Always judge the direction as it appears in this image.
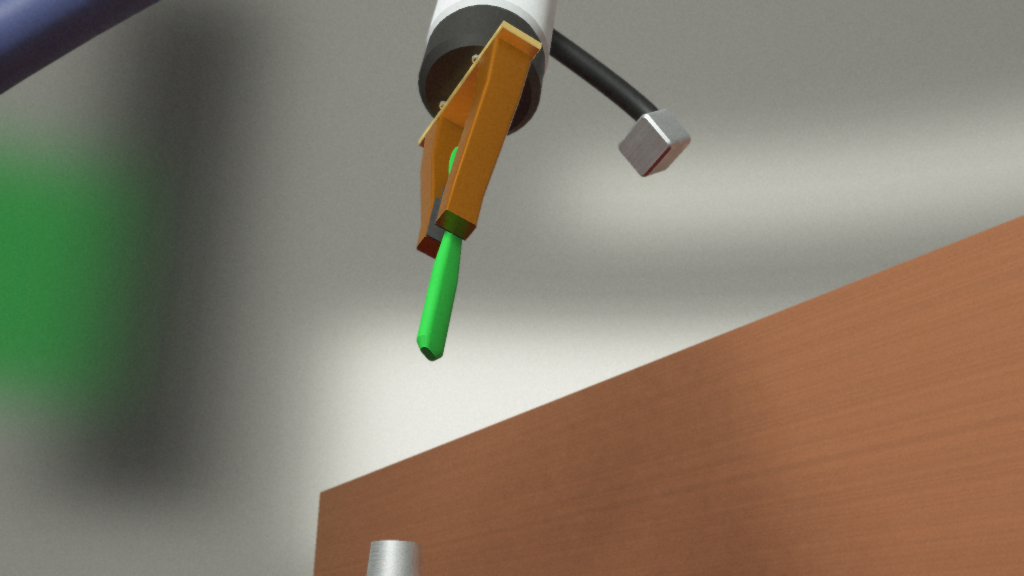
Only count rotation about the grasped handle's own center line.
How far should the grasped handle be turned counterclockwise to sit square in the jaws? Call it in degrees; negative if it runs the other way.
28
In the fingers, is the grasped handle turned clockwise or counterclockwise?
clockwise
